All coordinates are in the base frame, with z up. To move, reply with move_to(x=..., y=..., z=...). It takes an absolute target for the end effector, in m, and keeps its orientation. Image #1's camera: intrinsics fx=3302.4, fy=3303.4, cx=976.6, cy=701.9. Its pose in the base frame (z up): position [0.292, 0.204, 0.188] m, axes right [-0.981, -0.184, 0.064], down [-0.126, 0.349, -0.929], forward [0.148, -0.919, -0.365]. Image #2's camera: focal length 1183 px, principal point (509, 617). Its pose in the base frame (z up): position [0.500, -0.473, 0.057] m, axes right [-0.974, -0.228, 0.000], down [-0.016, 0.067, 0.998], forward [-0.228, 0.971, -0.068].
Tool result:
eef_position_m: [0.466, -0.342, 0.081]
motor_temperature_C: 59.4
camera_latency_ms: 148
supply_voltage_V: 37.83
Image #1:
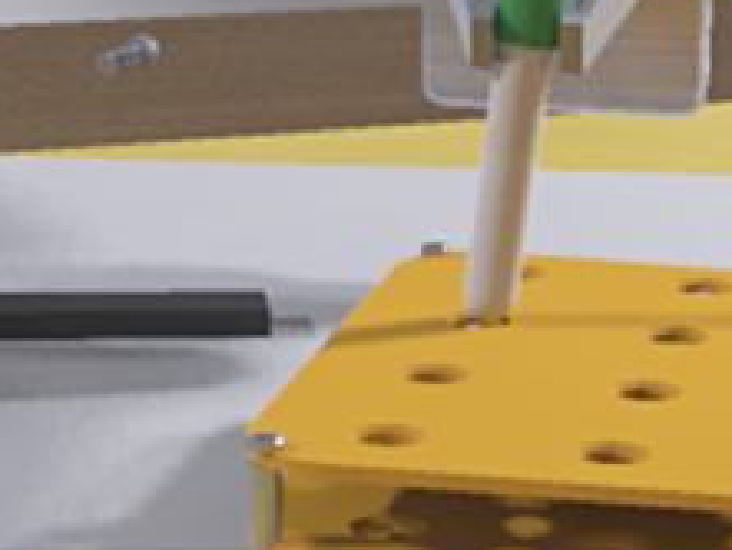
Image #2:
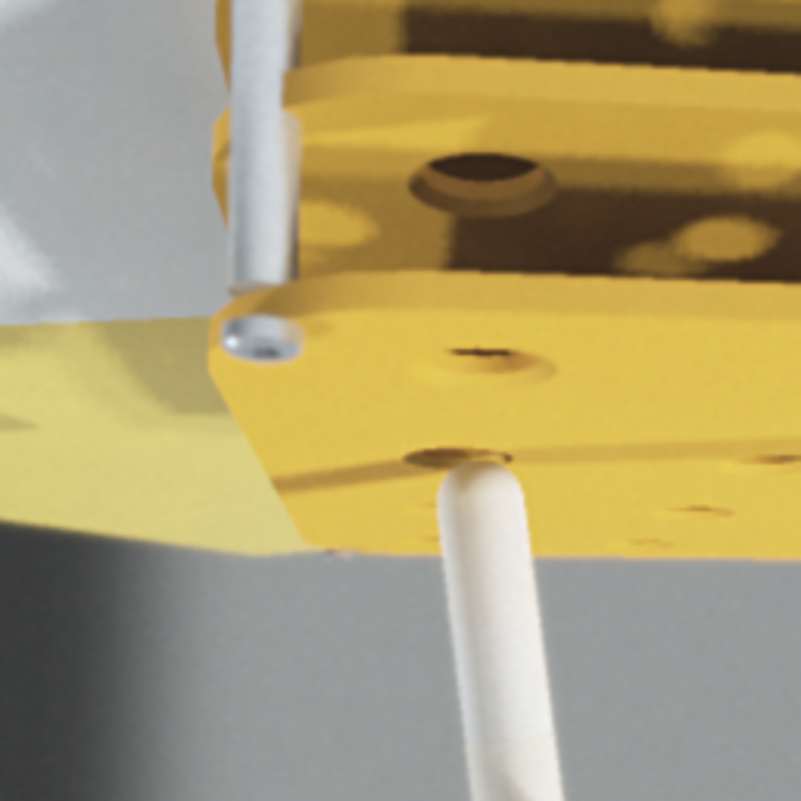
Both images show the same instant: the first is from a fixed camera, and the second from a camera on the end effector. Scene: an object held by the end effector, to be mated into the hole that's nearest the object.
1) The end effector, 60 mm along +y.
move_to(x=0.466, y=-0.282, z=0.081)
